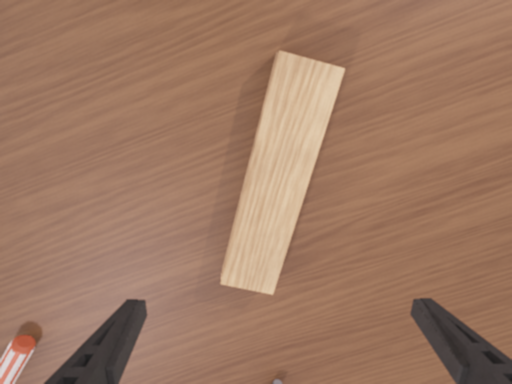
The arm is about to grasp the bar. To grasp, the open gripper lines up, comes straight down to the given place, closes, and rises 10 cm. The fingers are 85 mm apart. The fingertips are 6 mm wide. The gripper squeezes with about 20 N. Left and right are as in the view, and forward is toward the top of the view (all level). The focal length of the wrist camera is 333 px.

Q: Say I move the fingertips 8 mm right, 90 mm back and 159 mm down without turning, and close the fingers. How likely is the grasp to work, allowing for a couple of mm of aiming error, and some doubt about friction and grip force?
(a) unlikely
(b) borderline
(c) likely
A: b

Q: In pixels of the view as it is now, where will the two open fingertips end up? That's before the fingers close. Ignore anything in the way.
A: (221, 270) and (319, 270)

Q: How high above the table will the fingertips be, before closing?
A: 7 mm

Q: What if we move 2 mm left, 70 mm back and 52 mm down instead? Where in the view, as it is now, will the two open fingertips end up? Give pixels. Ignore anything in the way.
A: (185, 349) and (342, 348)

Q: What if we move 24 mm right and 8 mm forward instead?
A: (222, 285) and (490, 284)
